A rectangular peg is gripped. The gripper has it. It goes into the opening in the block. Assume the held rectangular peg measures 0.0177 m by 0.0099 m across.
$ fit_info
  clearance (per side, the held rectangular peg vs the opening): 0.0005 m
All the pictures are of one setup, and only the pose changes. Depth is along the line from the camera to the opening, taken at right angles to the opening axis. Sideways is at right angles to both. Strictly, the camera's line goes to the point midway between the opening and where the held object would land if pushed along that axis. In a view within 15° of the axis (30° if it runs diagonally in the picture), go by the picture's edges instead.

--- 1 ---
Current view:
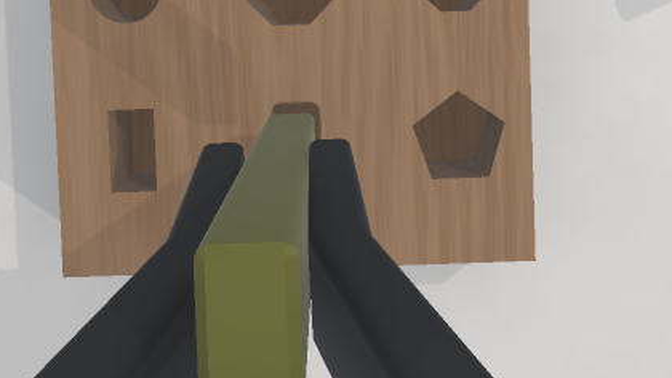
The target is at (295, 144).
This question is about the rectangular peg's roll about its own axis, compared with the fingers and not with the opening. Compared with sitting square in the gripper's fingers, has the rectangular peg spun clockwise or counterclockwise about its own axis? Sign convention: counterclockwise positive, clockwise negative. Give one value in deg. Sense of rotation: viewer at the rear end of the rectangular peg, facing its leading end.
0
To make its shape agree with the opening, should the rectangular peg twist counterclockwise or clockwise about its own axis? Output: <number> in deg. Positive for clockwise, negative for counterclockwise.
0

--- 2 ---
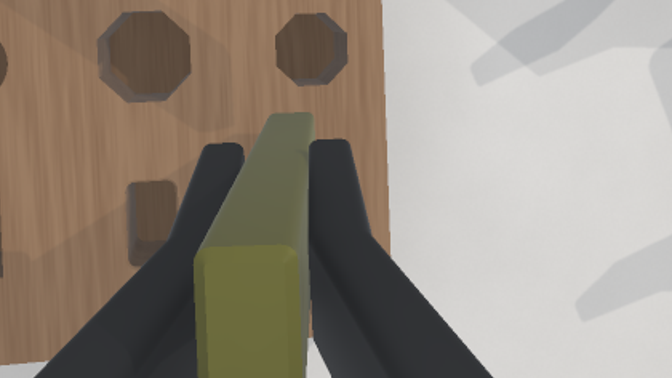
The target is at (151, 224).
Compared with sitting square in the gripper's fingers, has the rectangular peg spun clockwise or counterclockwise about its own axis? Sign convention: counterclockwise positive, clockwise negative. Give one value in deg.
0
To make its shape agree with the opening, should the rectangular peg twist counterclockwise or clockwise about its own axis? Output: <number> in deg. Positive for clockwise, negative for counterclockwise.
0

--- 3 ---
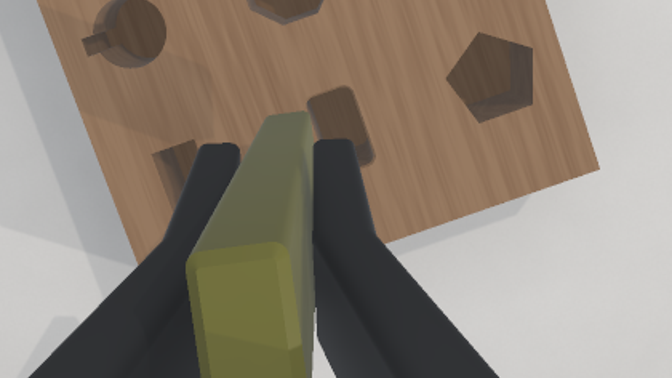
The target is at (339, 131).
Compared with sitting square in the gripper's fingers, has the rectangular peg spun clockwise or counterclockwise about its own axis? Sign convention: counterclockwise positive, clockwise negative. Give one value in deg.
+6
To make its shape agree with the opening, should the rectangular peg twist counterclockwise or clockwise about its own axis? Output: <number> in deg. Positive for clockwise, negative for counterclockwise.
-12

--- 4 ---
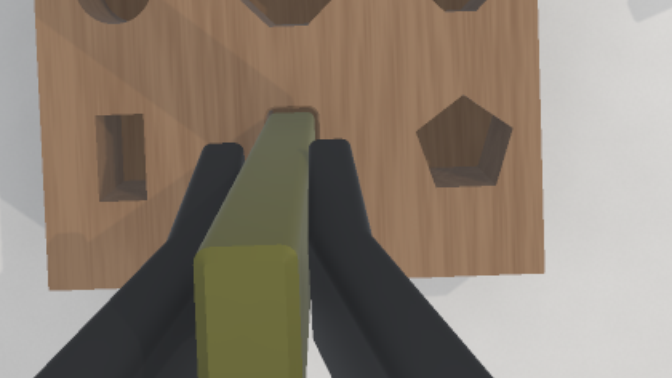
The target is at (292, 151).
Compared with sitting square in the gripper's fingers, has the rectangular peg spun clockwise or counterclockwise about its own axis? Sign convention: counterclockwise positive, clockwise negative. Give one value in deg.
0
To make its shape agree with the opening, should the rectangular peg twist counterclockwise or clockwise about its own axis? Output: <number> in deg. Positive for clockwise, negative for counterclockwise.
0

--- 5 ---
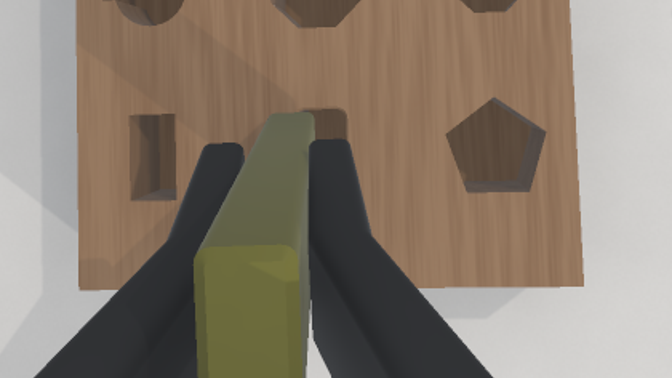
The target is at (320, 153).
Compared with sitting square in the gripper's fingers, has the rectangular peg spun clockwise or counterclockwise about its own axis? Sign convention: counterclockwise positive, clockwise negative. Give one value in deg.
0
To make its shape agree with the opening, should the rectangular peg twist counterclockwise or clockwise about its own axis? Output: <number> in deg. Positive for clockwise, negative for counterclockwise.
0

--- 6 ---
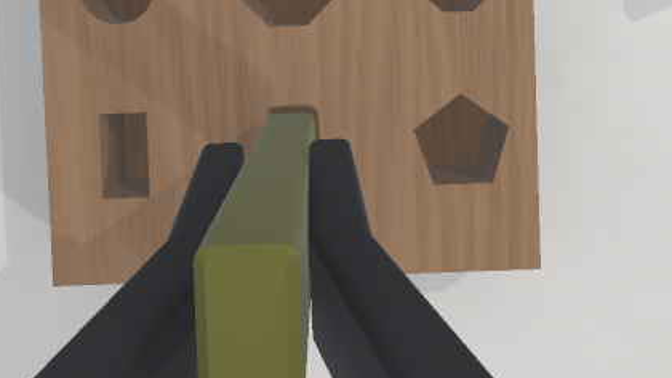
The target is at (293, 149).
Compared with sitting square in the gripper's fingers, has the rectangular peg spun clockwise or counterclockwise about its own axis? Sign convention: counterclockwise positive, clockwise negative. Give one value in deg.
0
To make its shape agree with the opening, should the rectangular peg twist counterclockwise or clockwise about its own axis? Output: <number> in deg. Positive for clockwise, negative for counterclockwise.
0

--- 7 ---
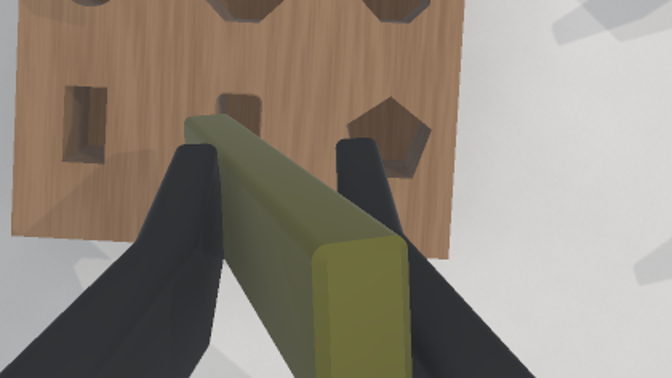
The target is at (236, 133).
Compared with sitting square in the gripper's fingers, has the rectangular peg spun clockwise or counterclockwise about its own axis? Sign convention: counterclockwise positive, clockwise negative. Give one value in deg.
0
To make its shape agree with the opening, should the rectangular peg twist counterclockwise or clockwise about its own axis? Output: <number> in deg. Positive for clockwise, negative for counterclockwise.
+5

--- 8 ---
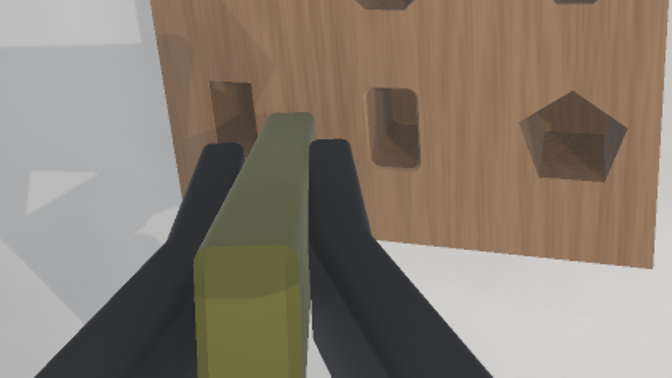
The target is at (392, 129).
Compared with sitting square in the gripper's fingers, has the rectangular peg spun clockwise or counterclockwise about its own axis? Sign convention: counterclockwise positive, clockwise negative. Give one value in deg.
0
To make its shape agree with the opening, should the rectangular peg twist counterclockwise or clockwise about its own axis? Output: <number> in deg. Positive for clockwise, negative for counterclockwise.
0
